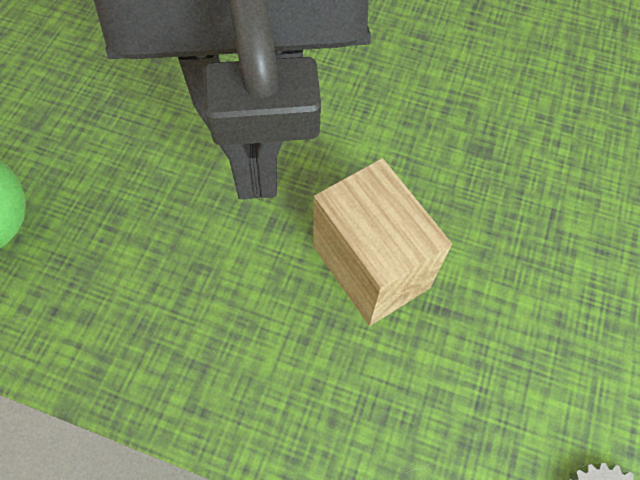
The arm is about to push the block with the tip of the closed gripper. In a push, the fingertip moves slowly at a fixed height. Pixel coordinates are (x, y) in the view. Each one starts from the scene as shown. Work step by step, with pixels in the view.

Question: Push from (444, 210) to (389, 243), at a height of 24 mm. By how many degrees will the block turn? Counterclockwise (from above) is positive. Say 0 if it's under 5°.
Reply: Center of mass: (375, 245)
The line of the push goes through the center of mass.
That leaves almost no lever to turn it.
Answer: 0

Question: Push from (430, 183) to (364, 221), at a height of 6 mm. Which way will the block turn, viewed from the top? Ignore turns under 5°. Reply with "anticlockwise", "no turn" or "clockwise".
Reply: Center of mass: (375, 245)
Looking along the push, its line passes 28 mm right of the center of mass.
Pushing on the right turns it counterclockwise.
Answer: anticlockwise

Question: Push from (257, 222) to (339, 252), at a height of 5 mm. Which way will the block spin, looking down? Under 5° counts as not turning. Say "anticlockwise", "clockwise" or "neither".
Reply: Center of mass: (375, 245)
Looking along the push, its line passes 1 mm right of the center of mass.
That leaves almost no lever to turn it.
Answer: neither
